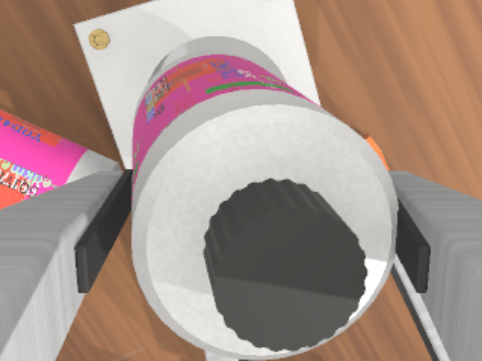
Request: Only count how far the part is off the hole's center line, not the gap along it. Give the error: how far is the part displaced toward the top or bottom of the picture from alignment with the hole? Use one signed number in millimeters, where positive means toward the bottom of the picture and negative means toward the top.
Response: +1 mm

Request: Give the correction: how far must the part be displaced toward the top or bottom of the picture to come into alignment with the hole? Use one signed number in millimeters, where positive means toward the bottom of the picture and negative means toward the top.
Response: -1 mm

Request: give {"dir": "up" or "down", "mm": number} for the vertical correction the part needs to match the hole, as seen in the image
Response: {"dir": "up", "mm": 1}

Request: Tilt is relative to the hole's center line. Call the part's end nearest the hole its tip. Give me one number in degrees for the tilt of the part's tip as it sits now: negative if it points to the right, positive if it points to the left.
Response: +10°

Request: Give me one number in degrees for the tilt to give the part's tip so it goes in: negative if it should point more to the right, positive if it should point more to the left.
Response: -10°
